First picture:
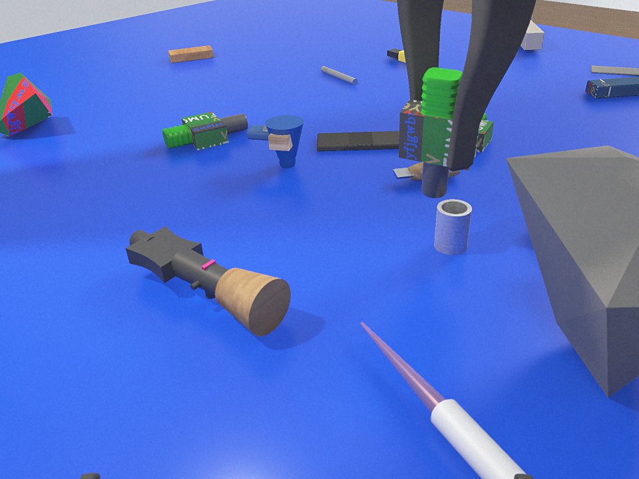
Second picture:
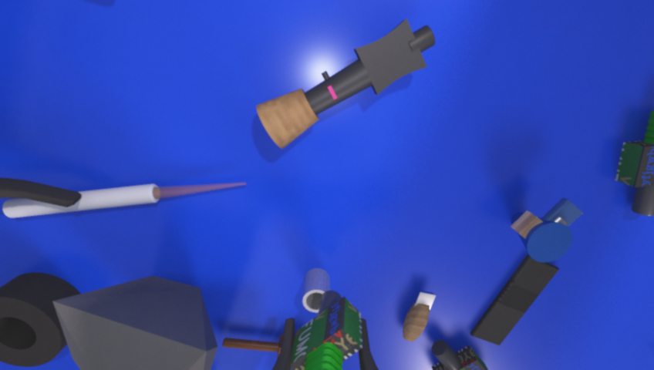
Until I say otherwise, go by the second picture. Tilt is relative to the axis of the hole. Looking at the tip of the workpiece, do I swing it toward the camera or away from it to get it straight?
Toward
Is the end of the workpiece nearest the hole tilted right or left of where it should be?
right
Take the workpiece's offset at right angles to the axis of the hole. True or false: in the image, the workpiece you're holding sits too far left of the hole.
False
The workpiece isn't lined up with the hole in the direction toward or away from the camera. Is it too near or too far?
Too near
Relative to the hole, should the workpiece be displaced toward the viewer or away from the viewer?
Away from the viewer
